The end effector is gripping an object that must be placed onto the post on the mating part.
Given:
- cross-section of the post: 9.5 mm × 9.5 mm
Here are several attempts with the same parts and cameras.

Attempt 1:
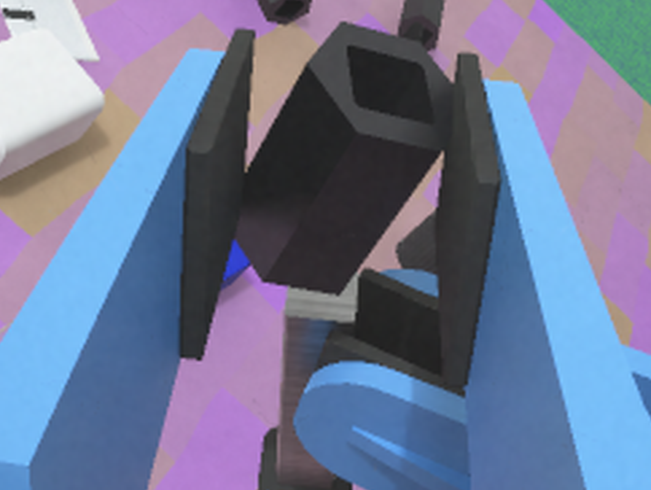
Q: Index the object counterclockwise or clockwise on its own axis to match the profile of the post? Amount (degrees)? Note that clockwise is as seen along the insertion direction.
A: clockwise, 11.0 degrees
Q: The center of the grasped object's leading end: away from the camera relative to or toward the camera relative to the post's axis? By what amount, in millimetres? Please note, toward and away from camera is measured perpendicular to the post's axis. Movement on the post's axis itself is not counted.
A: toward, 2 mm
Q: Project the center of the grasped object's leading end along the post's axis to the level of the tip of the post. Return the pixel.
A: [290, 303]
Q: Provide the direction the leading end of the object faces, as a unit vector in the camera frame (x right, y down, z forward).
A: [-0.45, 0.67, 0.59]
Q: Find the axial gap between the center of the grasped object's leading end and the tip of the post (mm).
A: 14 mm

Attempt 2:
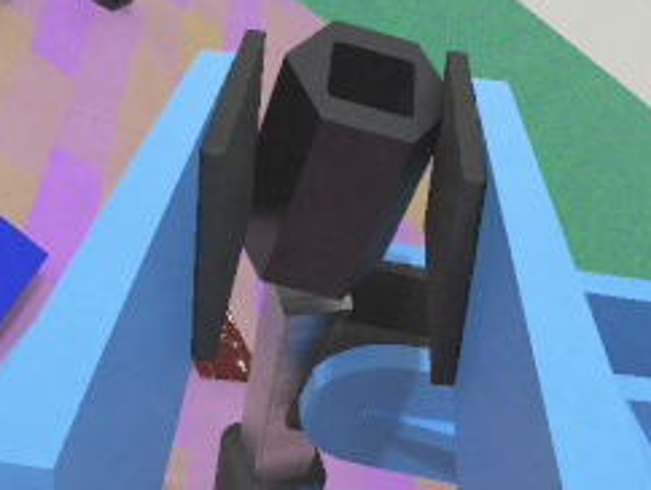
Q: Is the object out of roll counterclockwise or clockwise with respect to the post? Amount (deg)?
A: clockwise, 21.3 degrees
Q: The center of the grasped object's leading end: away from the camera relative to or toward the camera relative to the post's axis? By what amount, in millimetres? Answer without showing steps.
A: toward, 1 mm
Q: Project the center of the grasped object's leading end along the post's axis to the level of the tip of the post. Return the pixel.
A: [296, 288]
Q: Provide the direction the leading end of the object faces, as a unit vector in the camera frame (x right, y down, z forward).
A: [-0.32, 0.72, 0.61]
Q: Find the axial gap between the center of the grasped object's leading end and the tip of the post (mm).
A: 10 mm

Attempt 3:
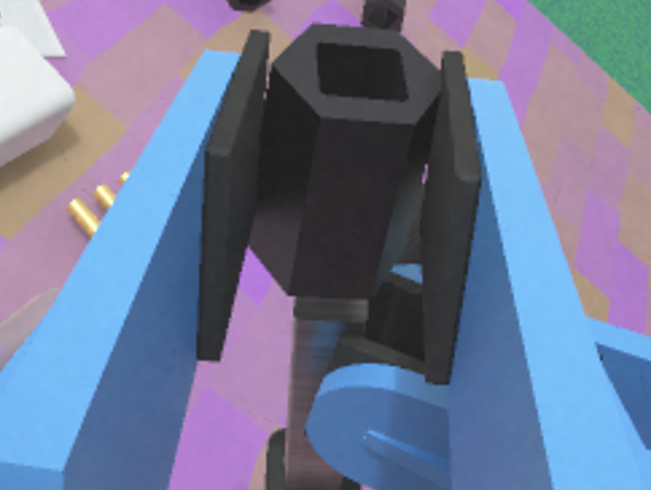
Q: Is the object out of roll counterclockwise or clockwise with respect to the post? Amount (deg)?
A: counterclockwise, 4.6 degrees
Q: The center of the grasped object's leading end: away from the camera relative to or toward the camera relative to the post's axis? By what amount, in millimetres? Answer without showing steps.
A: 0 mm
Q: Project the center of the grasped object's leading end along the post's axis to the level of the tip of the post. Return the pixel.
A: [320, 295]
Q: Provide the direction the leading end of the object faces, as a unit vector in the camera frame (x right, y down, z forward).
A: [-0.20, 0.79, 0.58]
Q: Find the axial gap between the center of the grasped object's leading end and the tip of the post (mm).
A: 9 mm

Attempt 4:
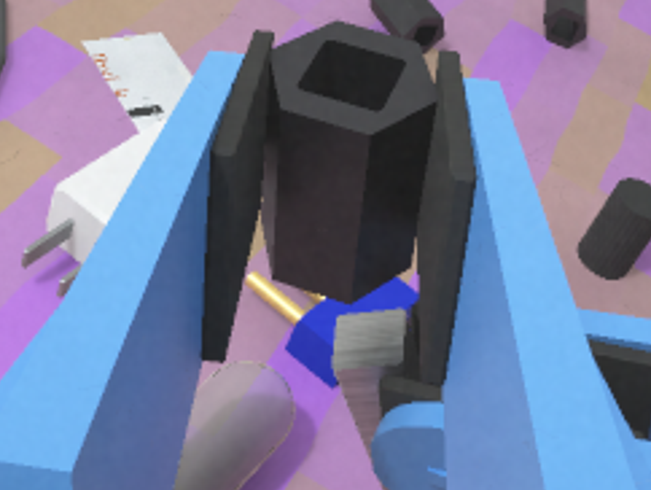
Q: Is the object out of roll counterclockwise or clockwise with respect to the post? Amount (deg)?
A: clockwise, 15.5 degrees
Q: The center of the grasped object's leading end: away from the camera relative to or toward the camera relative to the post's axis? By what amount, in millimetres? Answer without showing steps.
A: away, 4 mm
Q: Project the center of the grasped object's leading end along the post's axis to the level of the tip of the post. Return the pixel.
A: [360, 317]
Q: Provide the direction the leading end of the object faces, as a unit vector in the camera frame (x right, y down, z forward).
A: [-0.12, 0.77, 0.63]
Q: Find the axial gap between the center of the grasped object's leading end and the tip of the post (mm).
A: 14 mm

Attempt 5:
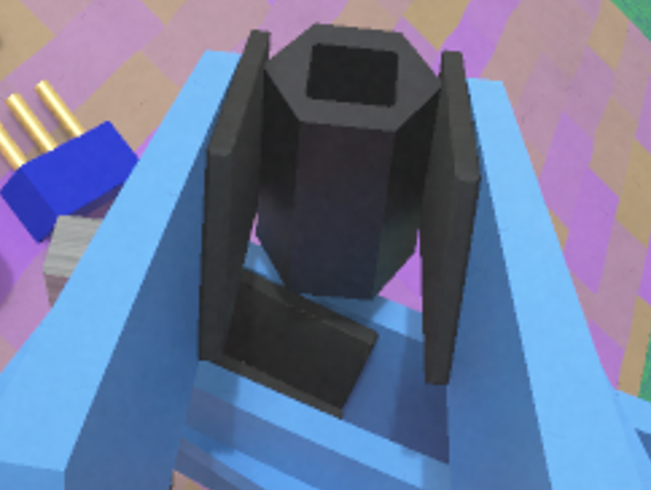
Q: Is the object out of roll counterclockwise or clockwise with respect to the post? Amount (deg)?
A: 0.0 degrees
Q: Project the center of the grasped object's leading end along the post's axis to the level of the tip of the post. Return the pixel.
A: [334, 250]
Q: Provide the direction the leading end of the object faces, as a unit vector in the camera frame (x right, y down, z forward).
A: [-0.12, 0.77, 0.63]
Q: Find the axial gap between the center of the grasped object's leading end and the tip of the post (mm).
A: 1 mm

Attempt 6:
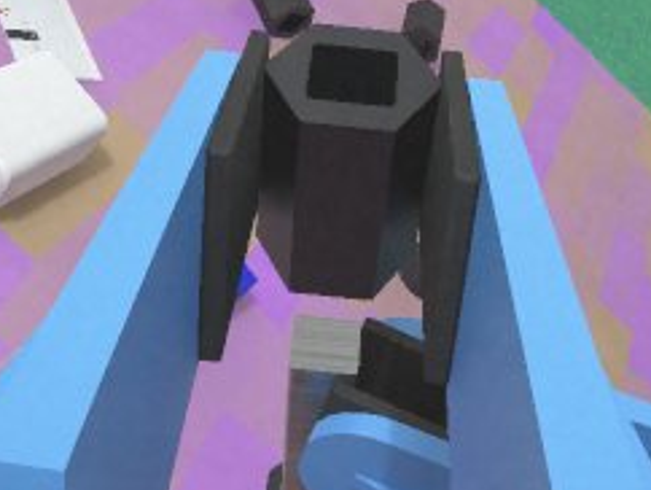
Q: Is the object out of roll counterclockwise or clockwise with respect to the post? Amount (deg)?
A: 0.0 degrees
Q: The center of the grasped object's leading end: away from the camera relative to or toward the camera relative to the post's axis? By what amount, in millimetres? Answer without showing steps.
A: 0 mm
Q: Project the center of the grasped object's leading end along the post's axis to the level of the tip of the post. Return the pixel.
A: [325, 344]
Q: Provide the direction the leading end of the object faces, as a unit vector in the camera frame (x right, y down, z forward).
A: [-0.12, 0.77, 0.63]
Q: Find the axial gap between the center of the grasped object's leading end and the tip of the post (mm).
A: 20 mm

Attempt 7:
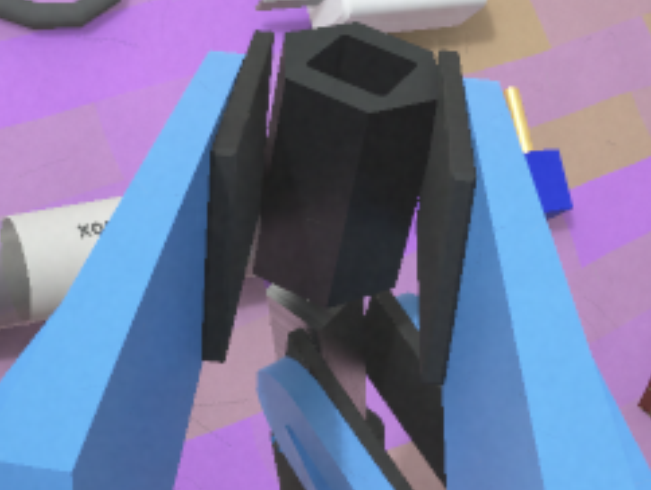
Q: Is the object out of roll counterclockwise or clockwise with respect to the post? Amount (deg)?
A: counterclockwise, 12.4 degrees
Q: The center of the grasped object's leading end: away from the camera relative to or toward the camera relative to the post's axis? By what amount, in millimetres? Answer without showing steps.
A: toward, 1 mm
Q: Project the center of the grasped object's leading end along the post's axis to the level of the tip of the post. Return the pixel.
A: [324, 295]
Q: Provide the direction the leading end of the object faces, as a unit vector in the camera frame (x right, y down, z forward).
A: [-0.21, 0.84, 0.49]
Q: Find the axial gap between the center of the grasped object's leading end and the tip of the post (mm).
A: 9 mm

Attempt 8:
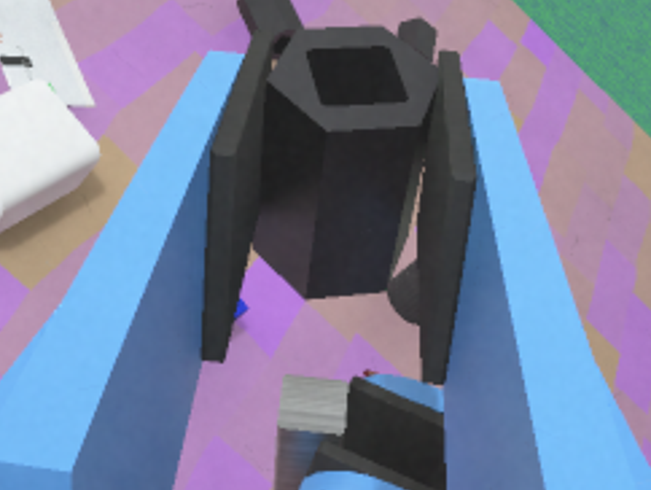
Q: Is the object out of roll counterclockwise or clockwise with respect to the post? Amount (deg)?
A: counterclockwise, 16.2 degrees
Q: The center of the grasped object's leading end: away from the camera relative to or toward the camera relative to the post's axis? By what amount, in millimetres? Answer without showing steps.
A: away, 4 mm
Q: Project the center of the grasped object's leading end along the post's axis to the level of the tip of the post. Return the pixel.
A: [316, 381]
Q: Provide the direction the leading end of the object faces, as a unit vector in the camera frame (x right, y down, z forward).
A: [-0.15, 0.76, 0.63]
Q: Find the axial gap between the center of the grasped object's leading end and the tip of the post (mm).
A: 29 mm
